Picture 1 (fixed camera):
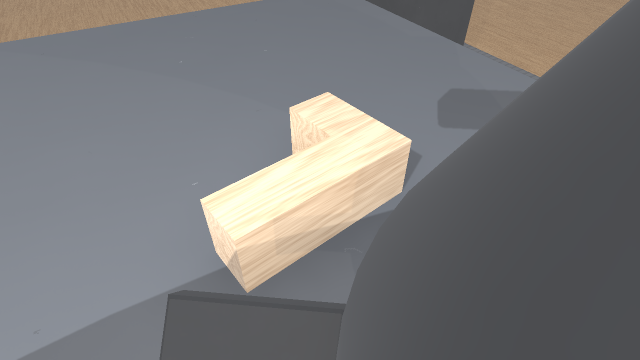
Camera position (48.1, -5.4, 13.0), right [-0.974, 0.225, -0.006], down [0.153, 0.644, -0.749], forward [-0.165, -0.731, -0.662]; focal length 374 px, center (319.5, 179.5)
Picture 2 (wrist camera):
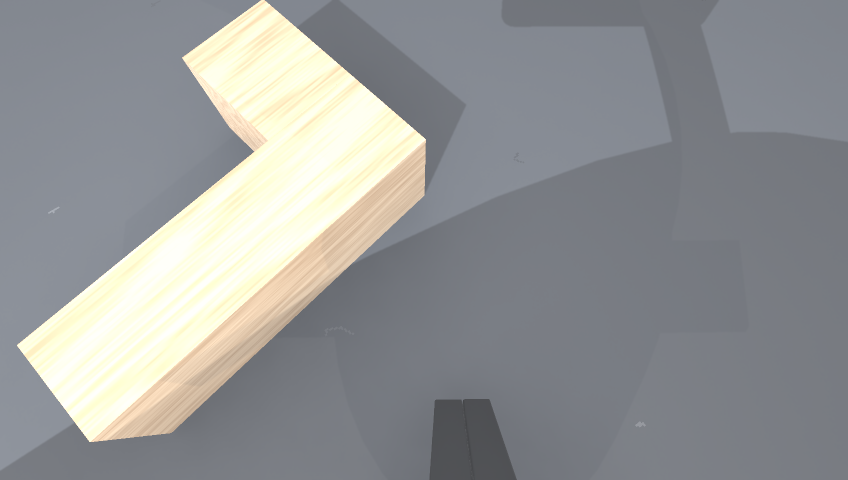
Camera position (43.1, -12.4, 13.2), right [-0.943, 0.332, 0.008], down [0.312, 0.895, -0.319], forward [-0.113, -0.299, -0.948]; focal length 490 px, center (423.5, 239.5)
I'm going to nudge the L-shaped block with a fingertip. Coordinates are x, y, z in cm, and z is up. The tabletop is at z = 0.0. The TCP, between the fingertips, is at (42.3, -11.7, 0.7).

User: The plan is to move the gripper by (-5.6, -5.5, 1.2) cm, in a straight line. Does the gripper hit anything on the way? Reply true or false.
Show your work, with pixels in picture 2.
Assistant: Path of the gripper's tip: (461, 421) to (590, 135)
Height above the table: 0.7 cm to 2.0 cm
Nothing is in the way.
Answer: false

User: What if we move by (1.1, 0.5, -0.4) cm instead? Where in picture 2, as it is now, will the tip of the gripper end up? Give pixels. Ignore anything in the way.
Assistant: (425, 458)
